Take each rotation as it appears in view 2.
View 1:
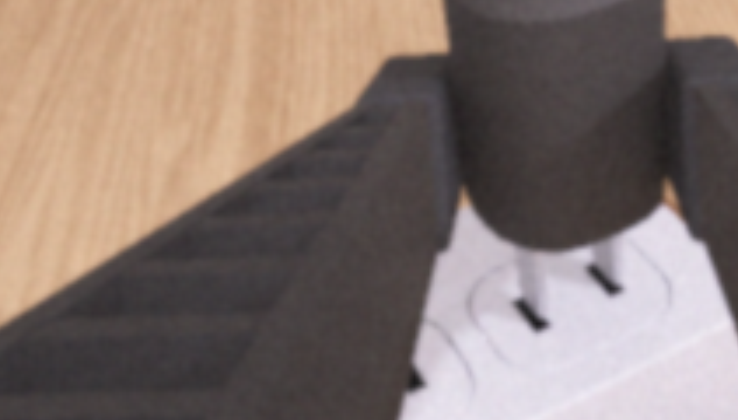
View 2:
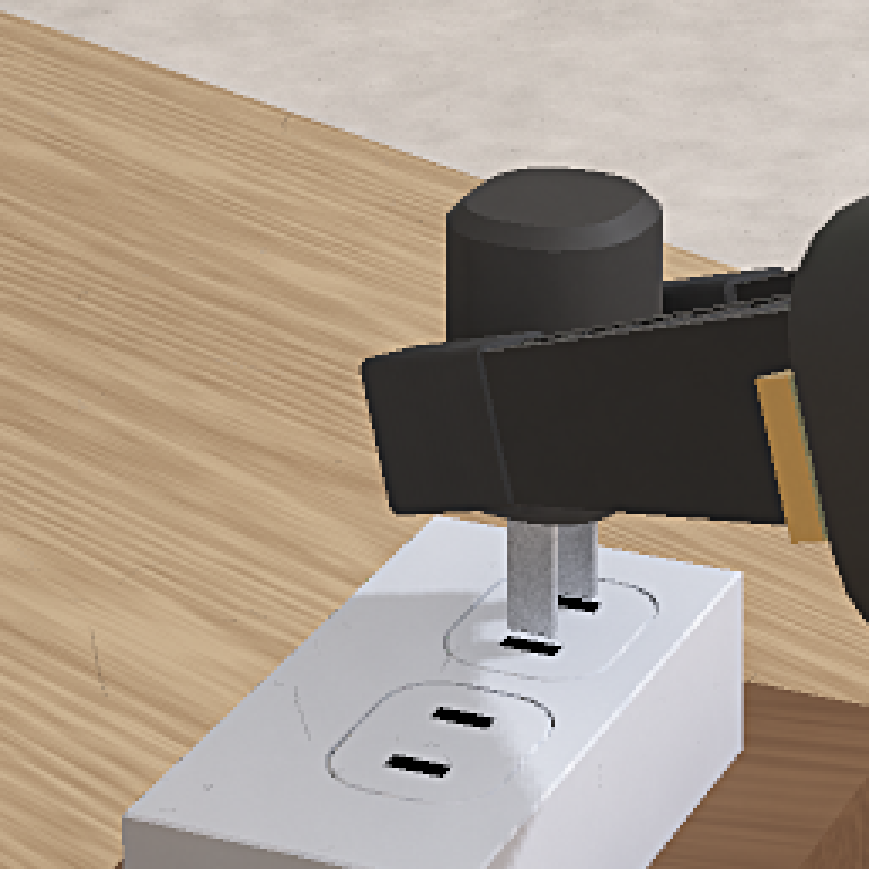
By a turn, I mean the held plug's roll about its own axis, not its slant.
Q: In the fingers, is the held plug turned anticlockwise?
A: Yes

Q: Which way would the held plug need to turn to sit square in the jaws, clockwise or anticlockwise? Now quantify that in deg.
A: 28.3° clockwise
